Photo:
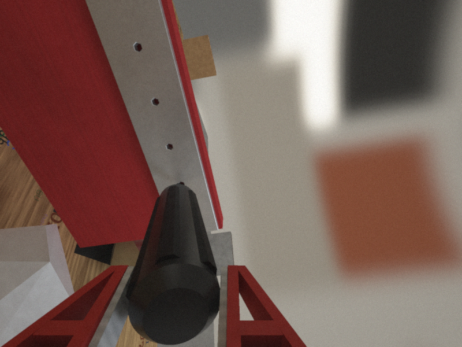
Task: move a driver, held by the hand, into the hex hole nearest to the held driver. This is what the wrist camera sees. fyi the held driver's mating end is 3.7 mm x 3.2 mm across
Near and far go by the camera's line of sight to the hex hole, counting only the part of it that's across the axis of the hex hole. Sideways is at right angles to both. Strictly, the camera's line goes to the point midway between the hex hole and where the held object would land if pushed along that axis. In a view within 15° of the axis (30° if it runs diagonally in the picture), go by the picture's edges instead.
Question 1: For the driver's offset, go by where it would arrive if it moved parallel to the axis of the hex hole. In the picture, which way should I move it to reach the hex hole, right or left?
right
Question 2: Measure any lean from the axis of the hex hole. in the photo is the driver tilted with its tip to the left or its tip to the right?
left
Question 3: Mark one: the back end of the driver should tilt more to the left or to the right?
left
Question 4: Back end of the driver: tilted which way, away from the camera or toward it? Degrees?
Toward the camera, 21°
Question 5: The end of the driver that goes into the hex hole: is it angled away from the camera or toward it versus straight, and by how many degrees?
Away from the camera, 21°
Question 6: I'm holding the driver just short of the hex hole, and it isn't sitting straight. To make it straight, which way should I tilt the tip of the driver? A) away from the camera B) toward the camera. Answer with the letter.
B
